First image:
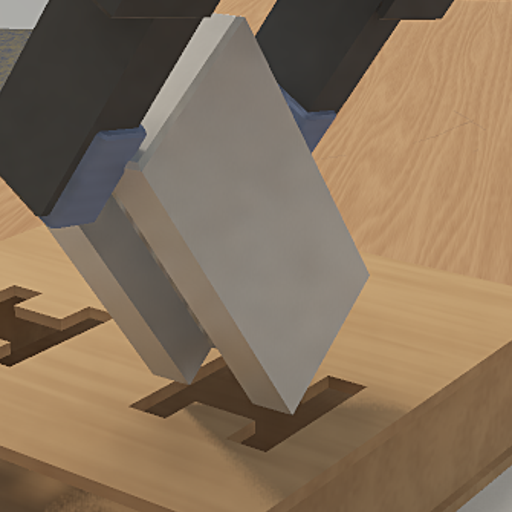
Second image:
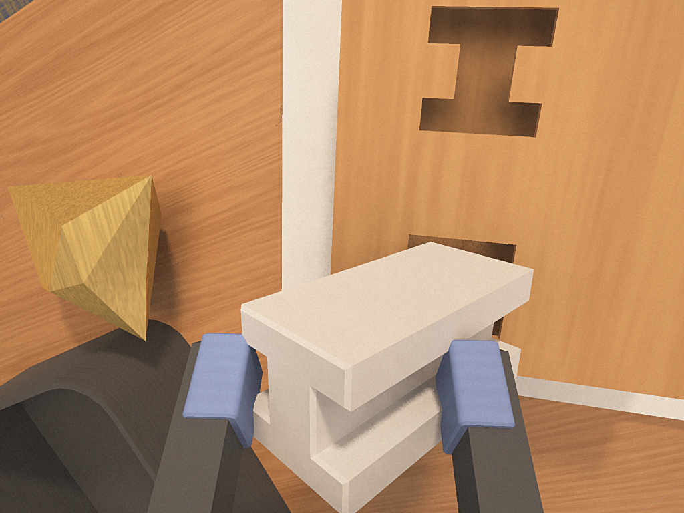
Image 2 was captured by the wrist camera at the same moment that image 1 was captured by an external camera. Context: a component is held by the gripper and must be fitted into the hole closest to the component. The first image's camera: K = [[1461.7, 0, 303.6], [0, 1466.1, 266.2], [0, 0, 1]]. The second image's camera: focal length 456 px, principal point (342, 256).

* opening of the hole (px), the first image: (249, 396)
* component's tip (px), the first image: (262, 327)
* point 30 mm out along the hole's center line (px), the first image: (245, 249)
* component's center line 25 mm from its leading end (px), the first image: (214, 247)
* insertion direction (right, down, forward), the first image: [0.01, 0.94, 0.35]
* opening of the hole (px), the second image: (455, 288)
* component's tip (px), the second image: (473, 305)
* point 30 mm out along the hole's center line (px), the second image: (459, 330)
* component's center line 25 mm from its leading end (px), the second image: (423, 332)
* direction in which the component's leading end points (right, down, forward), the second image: [0.72, -0.21, 0.67]
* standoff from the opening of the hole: 12.6 mm
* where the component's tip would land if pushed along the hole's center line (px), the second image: (470, 289)
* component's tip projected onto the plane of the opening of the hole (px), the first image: (264, 387)
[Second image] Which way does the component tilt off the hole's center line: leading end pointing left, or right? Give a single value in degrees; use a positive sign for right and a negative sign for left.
34
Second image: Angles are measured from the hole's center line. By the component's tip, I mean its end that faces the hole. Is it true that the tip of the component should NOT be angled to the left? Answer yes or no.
no
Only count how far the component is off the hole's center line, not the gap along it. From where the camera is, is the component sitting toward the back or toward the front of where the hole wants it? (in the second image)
back
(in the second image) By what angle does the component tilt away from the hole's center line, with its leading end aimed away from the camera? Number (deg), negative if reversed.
8
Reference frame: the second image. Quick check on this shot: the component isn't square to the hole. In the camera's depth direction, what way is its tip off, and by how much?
Away from the camera, 8°
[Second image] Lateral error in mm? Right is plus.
4.7 mm
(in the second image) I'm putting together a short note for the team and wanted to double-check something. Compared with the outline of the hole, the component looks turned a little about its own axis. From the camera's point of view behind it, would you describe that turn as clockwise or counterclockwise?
Counterclockwise
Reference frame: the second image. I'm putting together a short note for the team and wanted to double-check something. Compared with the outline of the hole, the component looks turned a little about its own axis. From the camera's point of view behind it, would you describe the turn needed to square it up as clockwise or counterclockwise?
Clockwise
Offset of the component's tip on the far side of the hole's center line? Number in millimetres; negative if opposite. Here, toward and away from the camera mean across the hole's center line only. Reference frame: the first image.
3.9
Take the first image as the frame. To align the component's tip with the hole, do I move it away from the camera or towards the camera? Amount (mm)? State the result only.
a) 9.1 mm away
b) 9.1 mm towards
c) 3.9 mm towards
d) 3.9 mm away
c
